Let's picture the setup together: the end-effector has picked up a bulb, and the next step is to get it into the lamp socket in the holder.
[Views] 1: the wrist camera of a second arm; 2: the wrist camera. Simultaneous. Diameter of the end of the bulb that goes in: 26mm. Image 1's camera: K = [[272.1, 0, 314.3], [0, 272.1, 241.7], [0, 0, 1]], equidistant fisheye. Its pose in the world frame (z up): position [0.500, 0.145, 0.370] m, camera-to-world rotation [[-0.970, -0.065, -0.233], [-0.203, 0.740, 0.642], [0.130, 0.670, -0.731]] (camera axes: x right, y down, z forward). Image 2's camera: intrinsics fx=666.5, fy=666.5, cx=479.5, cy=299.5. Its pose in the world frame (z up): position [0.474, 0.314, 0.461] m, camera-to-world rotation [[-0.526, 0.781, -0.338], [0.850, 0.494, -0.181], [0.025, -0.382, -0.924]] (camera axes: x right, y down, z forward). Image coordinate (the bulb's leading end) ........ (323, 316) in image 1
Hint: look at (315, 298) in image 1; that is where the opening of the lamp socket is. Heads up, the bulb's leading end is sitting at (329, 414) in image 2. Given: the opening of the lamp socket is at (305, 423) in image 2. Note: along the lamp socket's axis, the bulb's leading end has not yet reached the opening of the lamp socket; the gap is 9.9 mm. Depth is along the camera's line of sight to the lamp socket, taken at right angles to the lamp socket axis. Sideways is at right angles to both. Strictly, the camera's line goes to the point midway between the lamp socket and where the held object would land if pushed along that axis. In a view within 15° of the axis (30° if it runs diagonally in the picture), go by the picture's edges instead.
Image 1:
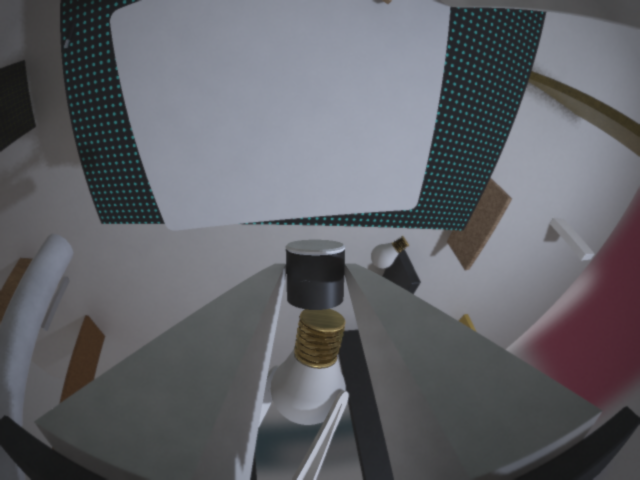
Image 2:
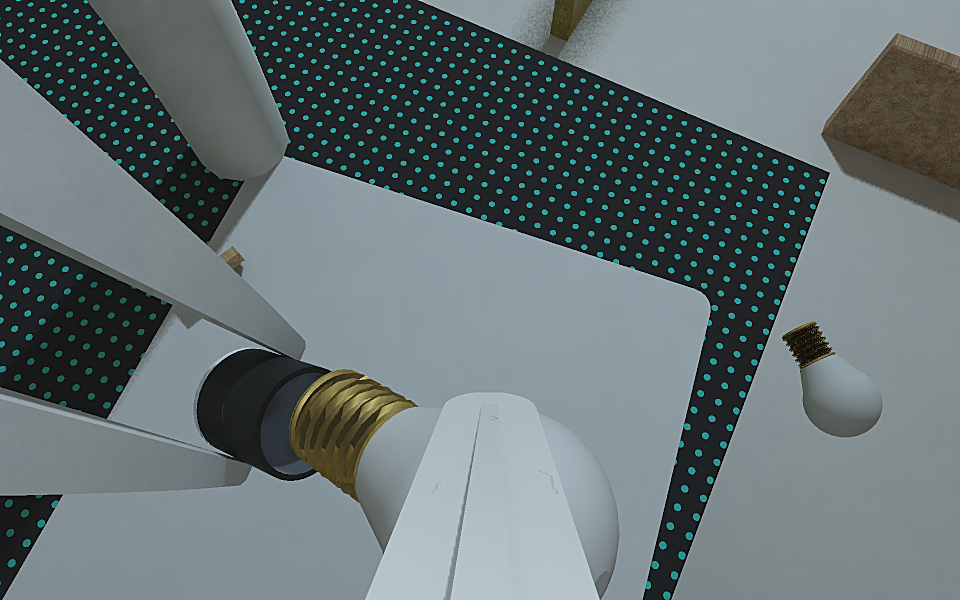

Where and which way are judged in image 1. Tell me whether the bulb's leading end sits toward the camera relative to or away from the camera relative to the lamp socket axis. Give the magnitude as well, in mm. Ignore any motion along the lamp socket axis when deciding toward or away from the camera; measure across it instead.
Toward, 2.3 mm
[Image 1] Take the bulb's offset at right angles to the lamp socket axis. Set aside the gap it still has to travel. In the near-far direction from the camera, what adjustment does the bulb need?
Move it farther from the camera.
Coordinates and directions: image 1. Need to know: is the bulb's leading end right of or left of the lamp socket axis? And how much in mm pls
Right, 4.3 mm
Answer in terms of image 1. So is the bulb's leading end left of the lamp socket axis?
No
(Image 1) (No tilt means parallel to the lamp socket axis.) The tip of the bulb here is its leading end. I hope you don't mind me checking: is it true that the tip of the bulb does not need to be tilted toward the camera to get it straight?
Yes
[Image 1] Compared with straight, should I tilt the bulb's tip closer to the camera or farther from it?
Farther from the camera.
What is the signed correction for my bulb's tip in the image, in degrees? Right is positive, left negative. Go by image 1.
-9°
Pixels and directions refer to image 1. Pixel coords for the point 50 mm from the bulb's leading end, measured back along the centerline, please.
(309, 383)
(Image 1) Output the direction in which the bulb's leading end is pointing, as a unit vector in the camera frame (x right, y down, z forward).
[0.16, -0.96, -0.24]
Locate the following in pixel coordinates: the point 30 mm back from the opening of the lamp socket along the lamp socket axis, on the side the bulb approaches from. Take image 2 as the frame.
(385, 454)
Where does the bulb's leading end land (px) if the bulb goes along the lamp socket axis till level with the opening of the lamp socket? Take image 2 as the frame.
(305, 405)
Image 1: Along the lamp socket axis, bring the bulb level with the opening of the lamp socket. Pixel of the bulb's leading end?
(323, 300)
